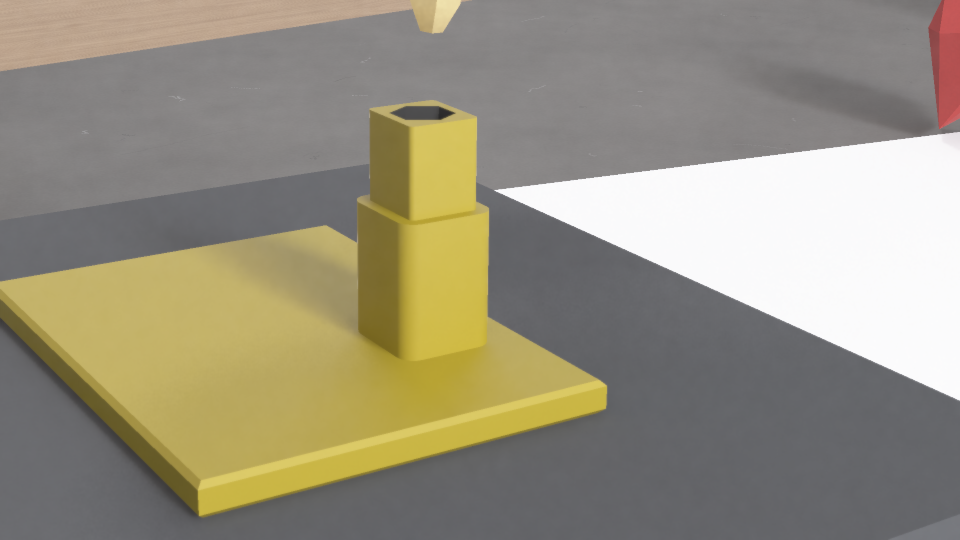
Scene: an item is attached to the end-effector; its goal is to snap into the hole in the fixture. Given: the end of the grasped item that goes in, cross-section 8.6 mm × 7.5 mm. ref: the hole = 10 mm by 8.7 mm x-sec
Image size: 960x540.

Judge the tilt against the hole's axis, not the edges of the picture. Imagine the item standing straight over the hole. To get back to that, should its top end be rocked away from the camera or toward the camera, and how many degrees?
Away from the camera, 3 degrees.
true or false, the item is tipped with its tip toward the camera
false
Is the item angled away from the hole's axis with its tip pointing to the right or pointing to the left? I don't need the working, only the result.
Left
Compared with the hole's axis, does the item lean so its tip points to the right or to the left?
Left
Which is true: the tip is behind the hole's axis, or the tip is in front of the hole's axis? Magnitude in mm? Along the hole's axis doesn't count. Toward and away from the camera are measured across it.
Behind, 3.0 mm
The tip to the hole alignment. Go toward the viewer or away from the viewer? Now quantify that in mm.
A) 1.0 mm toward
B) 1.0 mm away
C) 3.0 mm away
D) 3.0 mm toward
D
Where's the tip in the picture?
(430, 30)
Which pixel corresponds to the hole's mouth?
(422, 113)
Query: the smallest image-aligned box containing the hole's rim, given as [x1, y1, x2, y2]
[391, 106, 454, 120]
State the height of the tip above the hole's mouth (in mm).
11.9 mm
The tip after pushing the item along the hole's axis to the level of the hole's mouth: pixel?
(430, 108)
